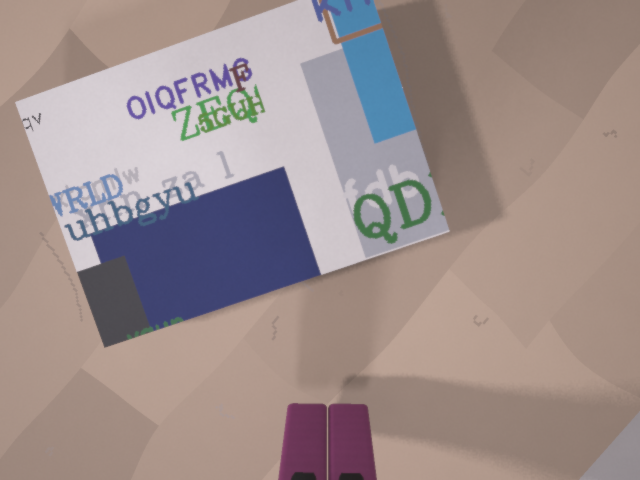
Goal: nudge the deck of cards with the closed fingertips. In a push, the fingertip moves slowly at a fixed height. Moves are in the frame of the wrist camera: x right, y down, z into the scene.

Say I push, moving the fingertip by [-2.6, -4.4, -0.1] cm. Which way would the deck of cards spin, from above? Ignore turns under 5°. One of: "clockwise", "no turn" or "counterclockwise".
clockwise
